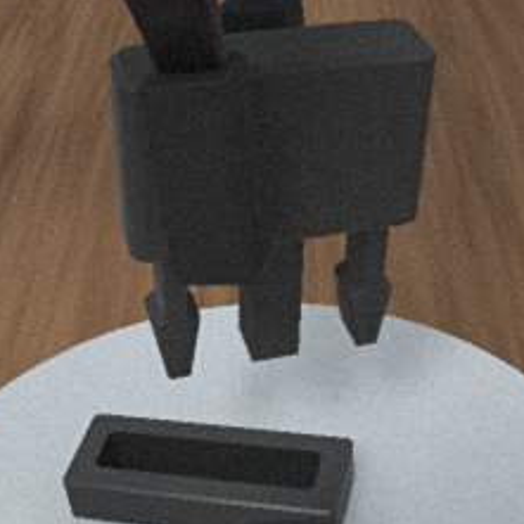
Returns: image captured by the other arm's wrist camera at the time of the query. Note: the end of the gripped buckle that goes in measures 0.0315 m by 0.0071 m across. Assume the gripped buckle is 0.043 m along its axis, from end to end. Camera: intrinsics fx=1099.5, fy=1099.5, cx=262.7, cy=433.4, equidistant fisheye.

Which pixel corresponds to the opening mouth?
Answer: (206, 459)
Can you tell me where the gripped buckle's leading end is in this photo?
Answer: (268, 343)
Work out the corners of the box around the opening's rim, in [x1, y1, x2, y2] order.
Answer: [93, 430, 323, 490]
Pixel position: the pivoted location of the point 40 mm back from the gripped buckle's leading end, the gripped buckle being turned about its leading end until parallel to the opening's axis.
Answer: (240, 63)
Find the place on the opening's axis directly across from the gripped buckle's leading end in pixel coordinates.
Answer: (191, 360)
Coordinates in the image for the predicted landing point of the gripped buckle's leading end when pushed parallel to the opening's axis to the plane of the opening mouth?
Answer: (277, 442)
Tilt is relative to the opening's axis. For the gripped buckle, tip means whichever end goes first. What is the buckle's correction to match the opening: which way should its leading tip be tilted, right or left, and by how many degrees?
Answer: Right, 5 degrees
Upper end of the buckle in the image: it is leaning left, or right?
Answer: right
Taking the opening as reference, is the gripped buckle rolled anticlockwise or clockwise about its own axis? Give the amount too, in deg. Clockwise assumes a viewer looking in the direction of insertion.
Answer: Anticlockwise, 28 degrees
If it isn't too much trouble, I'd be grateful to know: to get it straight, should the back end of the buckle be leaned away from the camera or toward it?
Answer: Away
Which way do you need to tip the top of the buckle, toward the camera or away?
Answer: away
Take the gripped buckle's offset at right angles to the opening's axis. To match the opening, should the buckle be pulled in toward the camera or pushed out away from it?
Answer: Pulled in
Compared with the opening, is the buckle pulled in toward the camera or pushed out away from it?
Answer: Pushed out
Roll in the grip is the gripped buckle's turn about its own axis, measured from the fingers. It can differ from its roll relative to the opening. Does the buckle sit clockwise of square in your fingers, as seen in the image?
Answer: No
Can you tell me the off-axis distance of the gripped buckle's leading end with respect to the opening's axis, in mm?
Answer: 10.4 mm
